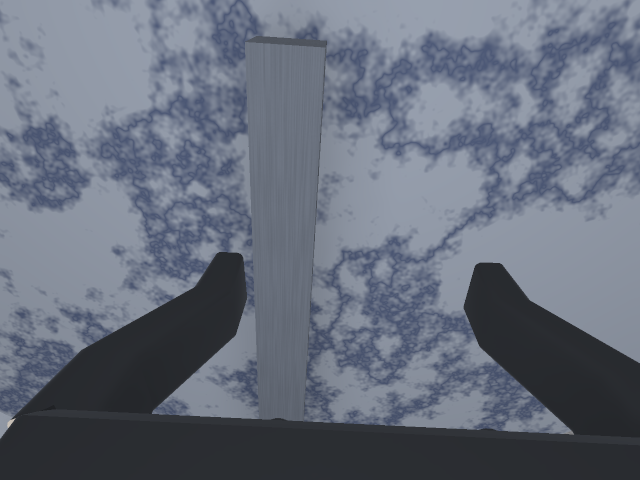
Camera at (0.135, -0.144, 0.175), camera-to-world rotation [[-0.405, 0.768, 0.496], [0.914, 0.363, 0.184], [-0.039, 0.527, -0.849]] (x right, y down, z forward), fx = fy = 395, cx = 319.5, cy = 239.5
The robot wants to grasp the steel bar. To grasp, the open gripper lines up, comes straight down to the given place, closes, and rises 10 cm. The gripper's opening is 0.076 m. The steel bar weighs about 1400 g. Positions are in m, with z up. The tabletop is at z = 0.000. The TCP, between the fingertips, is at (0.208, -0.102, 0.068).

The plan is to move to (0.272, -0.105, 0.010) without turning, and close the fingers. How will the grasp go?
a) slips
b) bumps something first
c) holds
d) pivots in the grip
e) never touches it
c
